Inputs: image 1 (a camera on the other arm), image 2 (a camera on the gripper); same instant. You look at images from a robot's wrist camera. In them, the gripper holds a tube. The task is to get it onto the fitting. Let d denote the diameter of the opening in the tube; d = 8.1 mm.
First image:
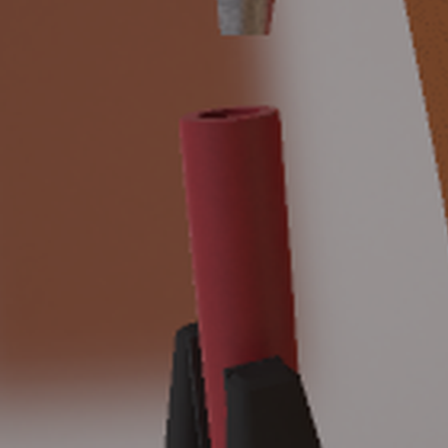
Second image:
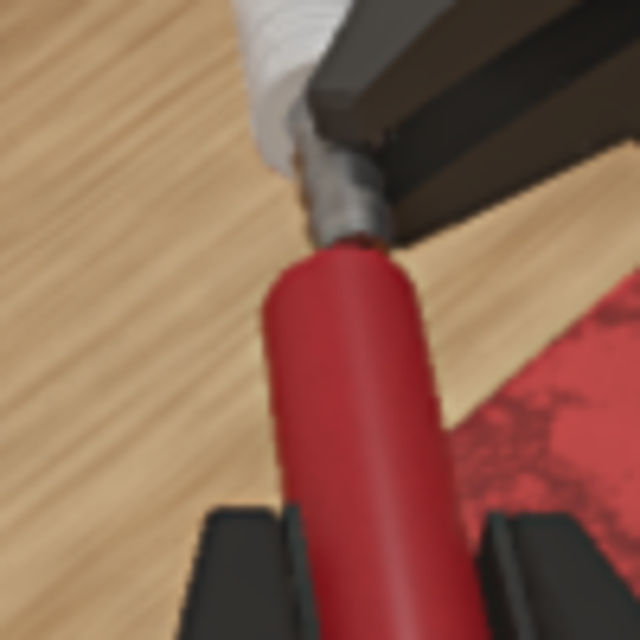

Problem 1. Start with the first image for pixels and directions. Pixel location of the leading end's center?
[228, 113]
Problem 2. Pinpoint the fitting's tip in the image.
[244, 35]
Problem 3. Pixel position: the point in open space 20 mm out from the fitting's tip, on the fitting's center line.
[240, 194]
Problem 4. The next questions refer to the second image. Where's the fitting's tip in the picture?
[356, 263]
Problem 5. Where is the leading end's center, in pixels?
[339, 311]
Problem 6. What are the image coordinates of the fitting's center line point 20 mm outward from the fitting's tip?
[383, 386]
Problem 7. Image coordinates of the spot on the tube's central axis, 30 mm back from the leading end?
[379, 557]
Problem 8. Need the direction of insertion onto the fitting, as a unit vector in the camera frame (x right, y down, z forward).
[0.03, -0.61, 0.79]
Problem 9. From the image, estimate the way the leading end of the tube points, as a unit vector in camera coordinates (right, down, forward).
[0.02, -0.69, 0.72]
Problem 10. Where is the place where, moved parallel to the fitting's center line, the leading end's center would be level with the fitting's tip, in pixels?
[327, 252]
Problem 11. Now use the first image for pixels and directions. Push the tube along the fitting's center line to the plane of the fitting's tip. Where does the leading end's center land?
[230, 34]
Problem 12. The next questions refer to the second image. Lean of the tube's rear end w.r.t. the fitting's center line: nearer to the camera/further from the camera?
Further
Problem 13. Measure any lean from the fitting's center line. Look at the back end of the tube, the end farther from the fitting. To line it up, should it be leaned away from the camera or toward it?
Toward it
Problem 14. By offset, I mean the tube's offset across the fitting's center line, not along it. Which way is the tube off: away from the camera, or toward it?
toward
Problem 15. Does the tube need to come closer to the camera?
No.
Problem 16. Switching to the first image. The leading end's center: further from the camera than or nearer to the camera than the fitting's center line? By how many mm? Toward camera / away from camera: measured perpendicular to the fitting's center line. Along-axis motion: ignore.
Further, 2.1 mm
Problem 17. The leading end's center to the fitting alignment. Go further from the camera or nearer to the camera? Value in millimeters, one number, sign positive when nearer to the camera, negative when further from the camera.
2.1
